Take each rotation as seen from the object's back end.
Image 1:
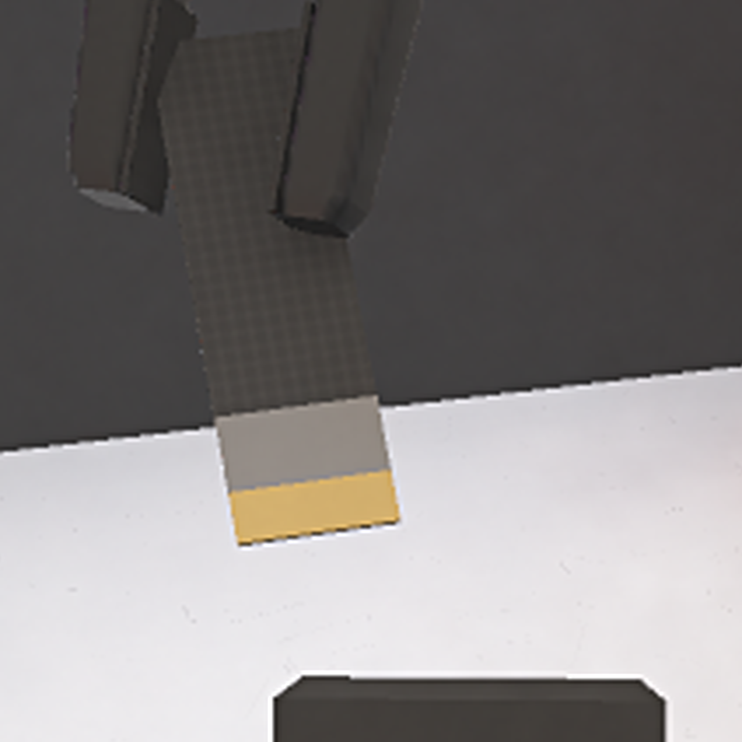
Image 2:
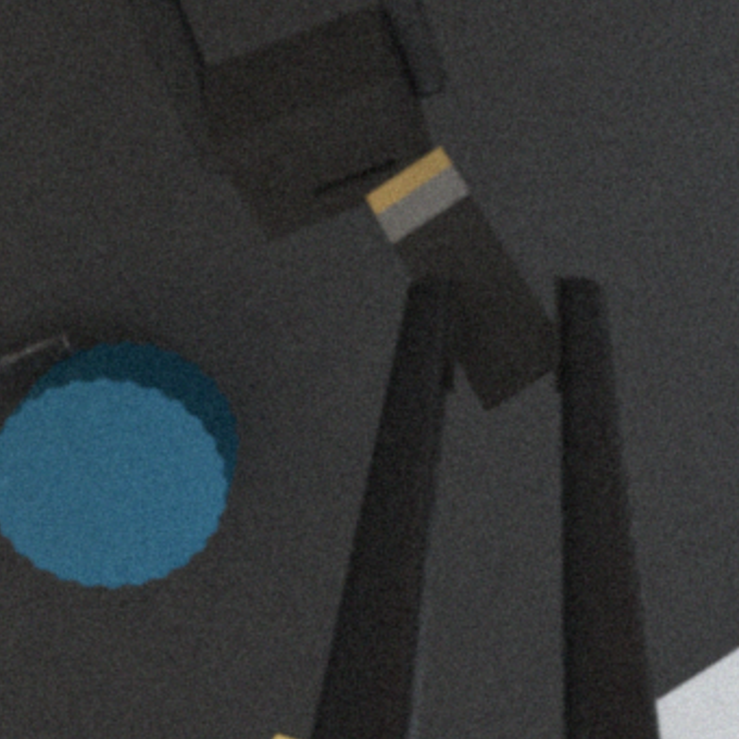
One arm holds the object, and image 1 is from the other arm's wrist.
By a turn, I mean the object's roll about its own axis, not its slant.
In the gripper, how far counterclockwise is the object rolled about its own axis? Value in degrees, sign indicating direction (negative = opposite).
23
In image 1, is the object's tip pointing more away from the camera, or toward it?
toward
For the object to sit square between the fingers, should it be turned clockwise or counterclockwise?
clockwise
